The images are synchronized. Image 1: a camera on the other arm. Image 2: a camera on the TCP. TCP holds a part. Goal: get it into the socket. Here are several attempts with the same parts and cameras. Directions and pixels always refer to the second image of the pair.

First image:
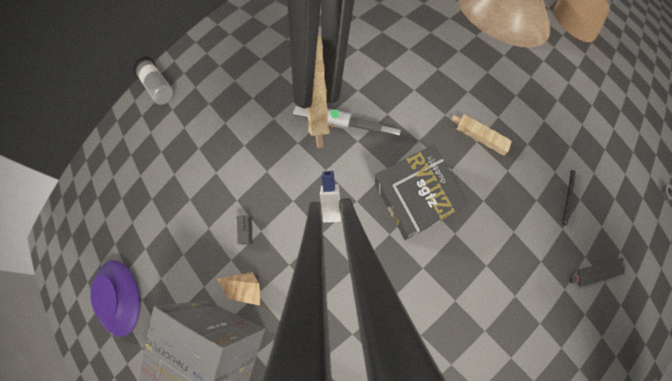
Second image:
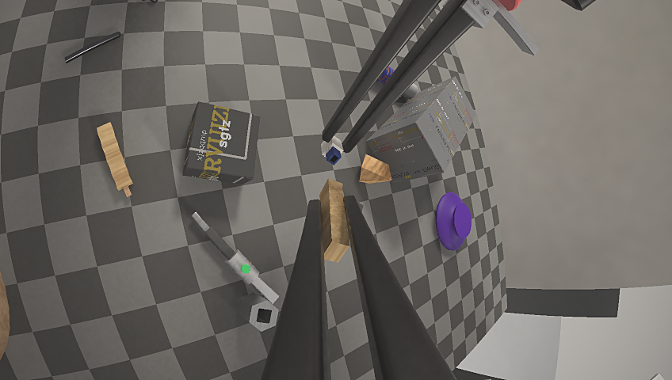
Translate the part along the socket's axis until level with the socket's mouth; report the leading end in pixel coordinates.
[328, 172]

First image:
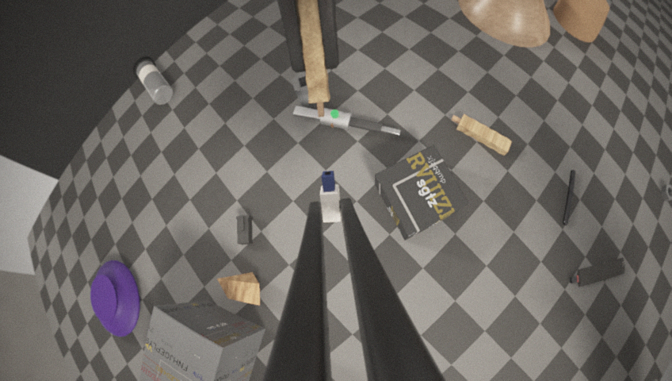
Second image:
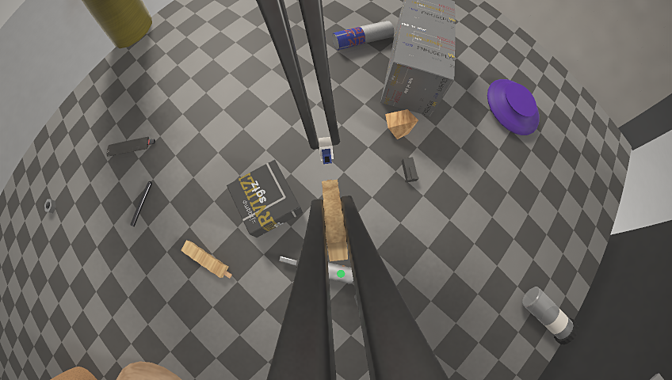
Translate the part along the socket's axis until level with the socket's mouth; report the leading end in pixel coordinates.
[327, 159]

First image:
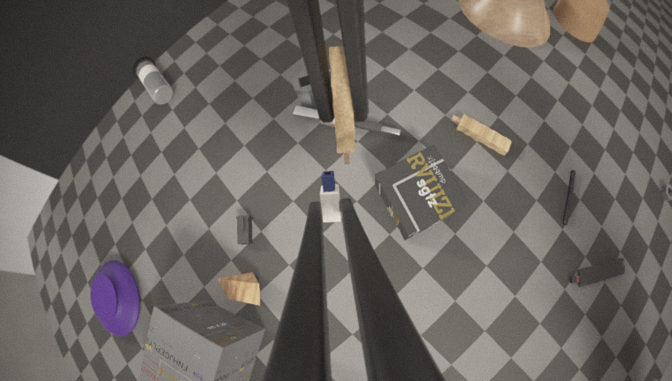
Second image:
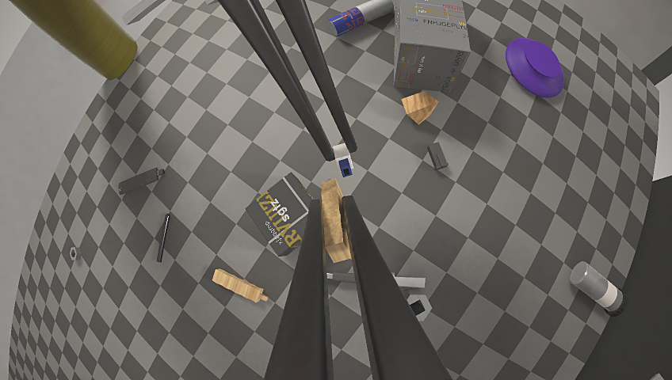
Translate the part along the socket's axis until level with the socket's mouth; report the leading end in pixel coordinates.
[330, 176]

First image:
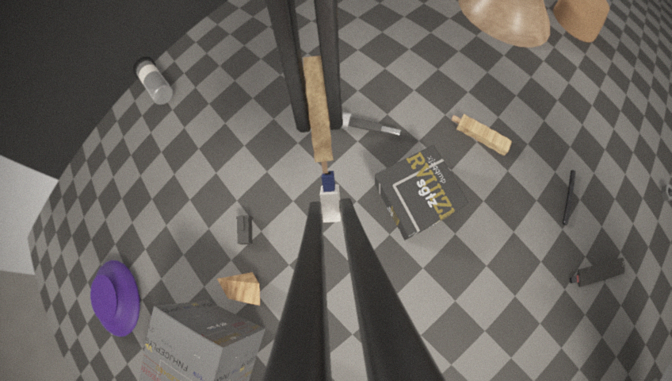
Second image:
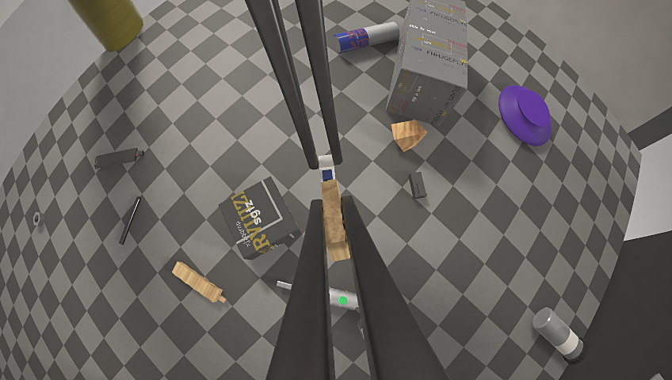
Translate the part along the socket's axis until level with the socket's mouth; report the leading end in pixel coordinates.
[330, 181]
